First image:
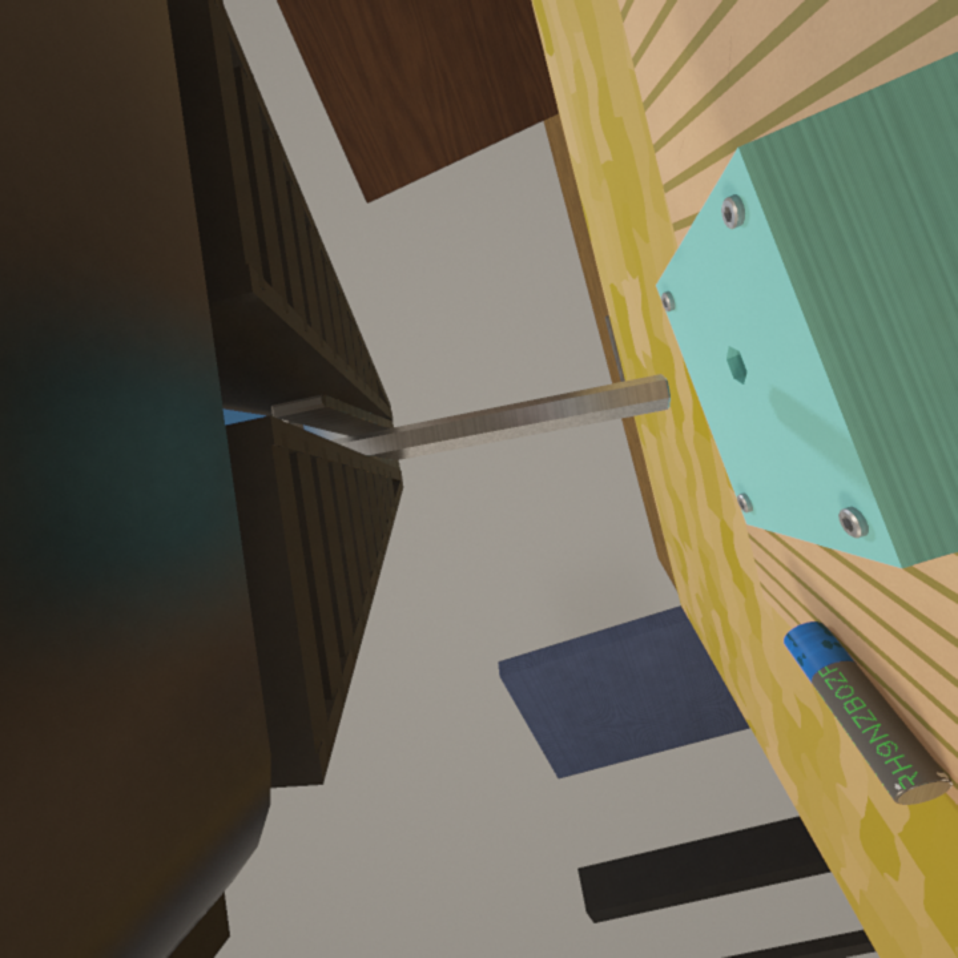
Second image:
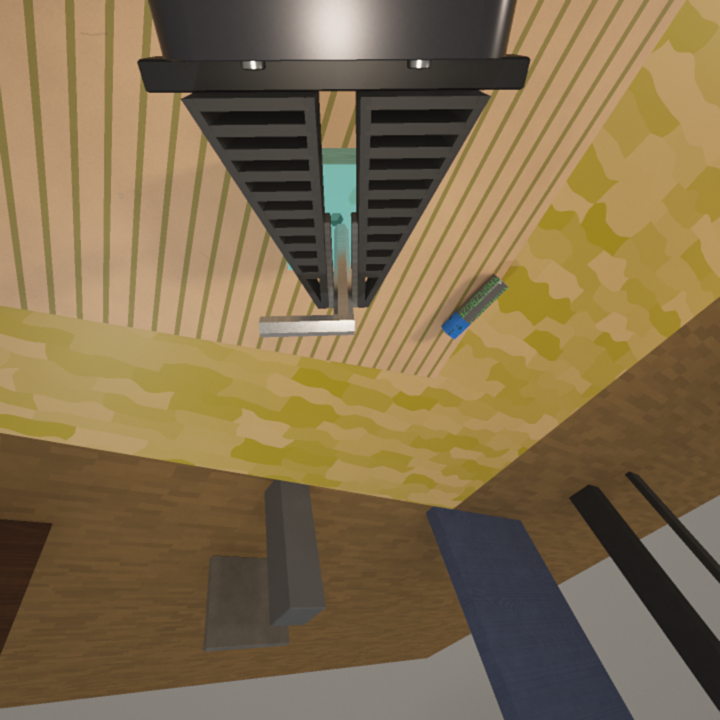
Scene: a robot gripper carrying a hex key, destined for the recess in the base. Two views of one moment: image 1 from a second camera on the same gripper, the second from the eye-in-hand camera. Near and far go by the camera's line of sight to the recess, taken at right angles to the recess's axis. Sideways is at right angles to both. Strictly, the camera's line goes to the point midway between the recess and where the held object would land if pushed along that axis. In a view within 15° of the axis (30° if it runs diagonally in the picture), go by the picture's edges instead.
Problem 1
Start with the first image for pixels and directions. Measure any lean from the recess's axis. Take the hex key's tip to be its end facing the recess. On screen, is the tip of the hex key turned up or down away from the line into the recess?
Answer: down
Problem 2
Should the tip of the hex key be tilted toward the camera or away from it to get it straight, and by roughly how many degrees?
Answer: Away from the camera, 2°
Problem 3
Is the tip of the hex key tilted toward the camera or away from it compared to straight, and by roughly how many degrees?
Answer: Toward the camera, 2°
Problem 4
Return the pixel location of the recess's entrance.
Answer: (736, 365)
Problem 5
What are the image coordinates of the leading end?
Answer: (666, 391)
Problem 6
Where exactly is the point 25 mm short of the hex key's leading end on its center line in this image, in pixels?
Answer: (524, 418)
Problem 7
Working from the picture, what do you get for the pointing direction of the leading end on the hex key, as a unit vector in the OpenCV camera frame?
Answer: [0.97, -0.17, -0.18]
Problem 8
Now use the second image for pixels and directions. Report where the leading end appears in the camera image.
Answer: (341, 229)
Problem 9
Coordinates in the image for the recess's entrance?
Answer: (336, 219)
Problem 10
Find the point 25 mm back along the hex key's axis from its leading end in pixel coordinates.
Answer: (341, 255)
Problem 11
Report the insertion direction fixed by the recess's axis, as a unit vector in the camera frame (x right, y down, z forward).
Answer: [-0.21, -0.63, 0.74]
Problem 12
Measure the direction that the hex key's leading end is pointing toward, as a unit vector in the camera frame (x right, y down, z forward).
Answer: [-0.04, -0.66, 0.75]
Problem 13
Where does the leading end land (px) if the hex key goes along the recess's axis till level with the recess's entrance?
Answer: (336, 219)
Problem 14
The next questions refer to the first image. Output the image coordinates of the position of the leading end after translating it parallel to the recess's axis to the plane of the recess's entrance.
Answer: (736, 365)
